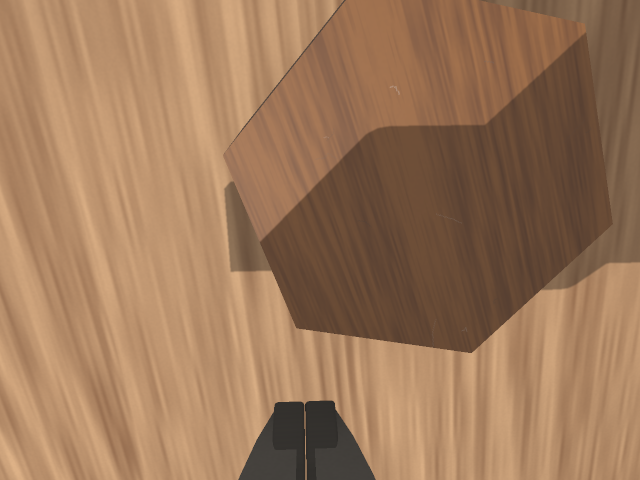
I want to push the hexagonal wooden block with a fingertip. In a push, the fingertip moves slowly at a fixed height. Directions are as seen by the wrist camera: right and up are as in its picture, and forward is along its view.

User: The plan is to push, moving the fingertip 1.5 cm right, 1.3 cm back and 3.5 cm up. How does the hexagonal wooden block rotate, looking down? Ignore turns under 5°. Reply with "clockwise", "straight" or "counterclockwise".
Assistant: straight
